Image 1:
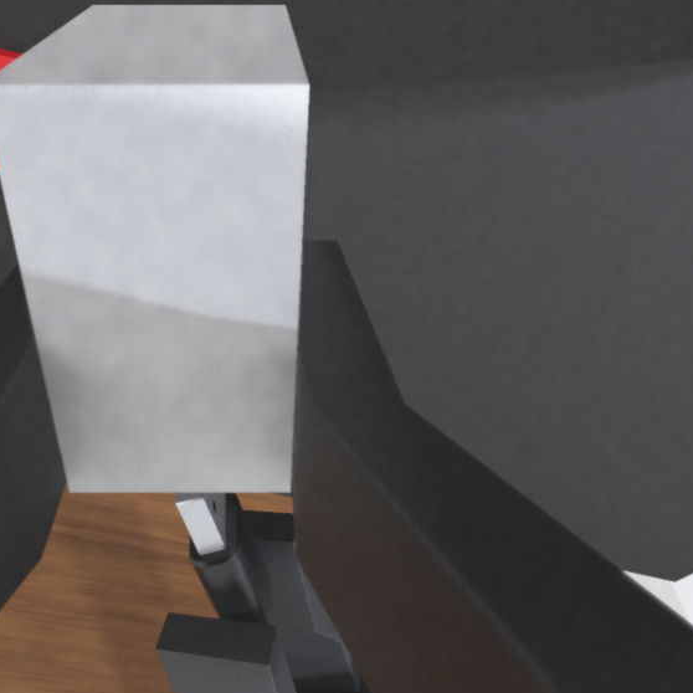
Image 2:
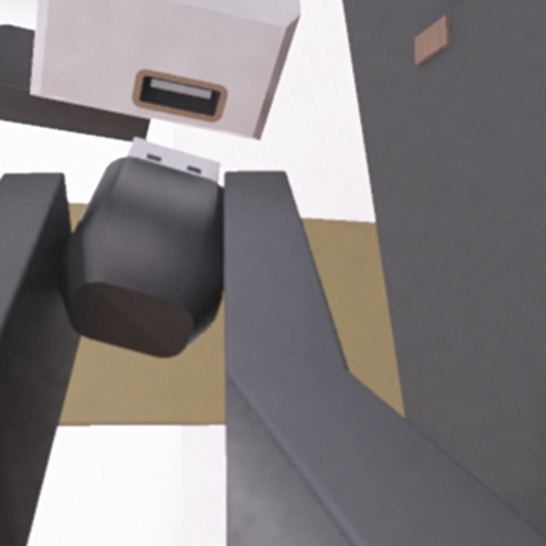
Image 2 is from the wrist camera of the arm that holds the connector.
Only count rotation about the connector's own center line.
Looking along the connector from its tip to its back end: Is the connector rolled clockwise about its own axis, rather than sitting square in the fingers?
no

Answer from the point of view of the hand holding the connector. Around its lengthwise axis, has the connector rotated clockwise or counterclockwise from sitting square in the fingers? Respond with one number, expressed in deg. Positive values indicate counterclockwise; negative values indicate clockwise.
-17

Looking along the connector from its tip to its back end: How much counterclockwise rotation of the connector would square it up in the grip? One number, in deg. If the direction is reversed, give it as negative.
-17

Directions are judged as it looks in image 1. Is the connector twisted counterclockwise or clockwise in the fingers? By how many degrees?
counterclockwise, 17 deg
